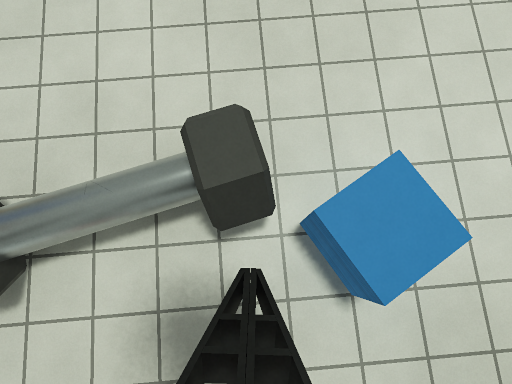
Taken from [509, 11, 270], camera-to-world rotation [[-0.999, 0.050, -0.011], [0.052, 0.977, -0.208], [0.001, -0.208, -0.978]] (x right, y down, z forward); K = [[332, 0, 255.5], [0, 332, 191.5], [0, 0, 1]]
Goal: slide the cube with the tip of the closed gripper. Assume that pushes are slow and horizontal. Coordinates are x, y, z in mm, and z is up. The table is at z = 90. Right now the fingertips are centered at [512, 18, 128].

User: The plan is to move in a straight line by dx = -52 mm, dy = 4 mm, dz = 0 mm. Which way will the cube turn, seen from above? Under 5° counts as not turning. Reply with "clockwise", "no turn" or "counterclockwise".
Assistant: counterclockwise

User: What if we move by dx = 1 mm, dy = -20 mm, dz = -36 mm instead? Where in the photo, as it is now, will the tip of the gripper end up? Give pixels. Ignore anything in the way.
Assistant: [247, 237]

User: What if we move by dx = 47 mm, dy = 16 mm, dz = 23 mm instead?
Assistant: [110, 339]
